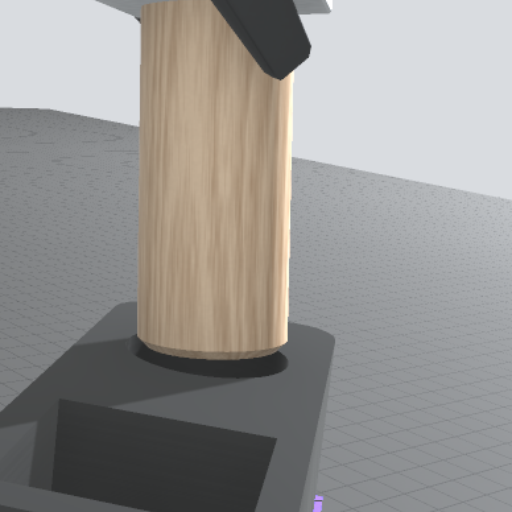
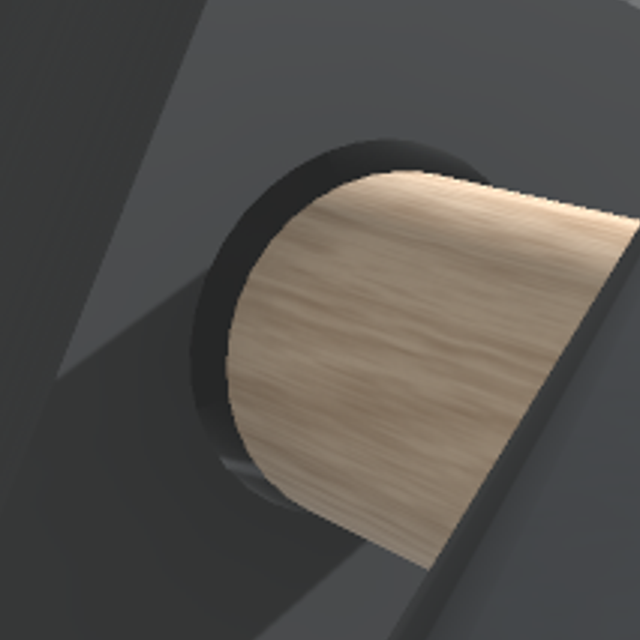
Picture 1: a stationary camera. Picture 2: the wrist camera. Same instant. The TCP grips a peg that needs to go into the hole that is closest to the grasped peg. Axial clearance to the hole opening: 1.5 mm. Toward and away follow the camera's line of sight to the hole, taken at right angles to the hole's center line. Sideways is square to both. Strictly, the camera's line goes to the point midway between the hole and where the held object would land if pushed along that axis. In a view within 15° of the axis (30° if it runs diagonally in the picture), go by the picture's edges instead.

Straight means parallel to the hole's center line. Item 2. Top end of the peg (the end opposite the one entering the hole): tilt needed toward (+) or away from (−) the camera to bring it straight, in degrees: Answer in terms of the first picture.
4°
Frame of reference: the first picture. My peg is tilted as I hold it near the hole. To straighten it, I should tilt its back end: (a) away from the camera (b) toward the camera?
b
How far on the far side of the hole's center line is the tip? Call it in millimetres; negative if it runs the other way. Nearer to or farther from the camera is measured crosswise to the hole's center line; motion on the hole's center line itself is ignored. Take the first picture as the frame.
-0.8
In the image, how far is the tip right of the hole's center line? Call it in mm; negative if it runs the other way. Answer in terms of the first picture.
+0.8
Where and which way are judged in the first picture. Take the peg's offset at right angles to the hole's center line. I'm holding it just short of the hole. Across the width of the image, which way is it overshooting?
To the right.
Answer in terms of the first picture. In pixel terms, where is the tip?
(211, 345)
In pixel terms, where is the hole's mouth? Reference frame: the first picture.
(206, 351)
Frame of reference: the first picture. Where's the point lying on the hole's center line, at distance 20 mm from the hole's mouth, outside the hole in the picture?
(218, 246)
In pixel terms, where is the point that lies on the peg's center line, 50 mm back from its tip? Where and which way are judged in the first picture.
(216, 73)
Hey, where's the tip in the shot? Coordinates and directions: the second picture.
(386, 345)
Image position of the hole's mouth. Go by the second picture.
(369, 329)
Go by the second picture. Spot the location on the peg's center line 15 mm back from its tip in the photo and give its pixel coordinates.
(485, 380)
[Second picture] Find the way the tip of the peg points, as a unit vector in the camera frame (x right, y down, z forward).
[-0.64, -0.12, 0.76]
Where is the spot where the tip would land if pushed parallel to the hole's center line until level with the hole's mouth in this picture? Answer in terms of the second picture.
(375, 340)
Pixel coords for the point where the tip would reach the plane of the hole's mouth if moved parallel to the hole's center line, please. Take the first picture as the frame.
(210, 353)
